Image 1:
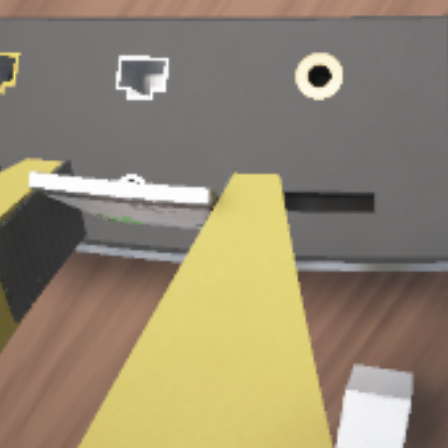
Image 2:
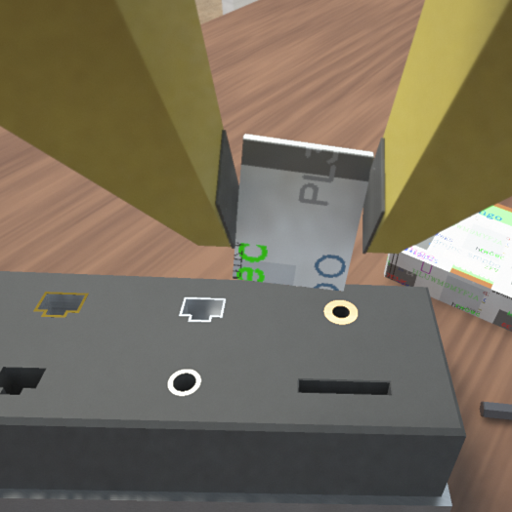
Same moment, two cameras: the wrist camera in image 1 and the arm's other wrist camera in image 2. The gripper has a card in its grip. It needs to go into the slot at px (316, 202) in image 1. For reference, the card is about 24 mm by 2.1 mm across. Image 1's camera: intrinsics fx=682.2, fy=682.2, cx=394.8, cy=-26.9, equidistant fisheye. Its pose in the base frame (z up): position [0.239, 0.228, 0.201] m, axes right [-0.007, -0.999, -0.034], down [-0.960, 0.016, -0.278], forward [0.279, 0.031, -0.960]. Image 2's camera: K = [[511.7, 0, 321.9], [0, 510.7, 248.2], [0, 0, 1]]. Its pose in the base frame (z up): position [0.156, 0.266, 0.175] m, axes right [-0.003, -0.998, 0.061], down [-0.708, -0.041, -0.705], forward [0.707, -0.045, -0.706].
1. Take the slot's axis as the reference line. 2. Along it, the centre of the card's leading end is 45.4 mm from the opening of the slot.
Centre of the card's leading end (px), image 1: [176, 220]
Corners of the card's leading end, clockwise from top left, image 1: [109, 208], [247, 219], [247, 232], [108, 220]
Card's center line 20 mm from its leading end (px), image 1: [142, 203]
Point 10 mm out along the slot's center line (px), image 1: [309, 198]
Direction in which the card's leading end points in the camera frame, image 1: [-0.06, 0.46, 0.89]
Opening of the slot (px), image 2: [345, 386]
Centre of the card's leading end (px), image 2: [288, 282]
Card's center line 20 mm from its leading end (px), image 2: [300, 202]
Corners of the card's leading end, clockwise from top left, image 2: [233, 273], [342, 285], [343, 291], [232, 279]
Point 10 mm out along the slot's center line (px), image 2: [348, 363]
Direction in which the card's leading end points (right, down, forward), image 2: [-0.16, 0.82, 0.55]
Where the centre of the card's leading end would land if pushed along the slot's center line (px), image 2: [285, 407]
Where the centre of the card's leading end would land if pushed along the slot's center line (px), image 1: [243, 231]
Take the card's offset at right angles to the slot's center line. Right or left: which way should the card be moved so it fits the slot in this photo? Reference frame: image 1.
right
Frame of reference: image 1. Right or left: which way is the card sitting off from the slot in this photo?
left
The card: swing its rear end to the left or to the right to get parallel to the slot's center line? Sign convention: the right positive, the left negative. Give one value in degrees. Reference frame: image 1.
-6
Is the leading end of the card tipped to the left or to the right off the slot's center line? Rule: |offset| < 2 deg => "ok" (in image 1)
Left
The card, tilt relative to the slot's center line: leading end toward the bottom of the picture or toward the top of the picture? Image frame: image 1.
Down
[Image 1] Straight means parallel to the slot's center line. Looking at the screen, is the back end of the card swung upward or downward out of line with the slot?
upward
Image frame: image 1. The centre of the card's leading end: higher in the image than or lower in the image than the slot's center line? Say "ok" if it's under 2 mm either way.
Lower
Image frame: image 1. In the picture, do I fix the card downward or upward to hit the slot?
Fix it upward in the picture.
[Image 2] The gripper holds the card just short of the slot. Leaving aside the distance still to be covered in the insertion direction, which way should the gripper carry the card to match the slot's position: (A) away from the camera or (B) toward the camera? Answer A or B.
A
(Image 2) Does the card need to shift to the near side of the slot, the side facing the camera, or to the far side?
far
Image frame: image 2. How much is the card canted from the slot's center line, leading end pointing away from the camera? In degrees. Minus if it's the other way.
-4
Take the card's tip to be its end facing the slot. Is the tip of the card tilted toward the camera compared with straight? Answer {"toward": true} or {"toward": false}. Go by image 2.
{"toward": true}
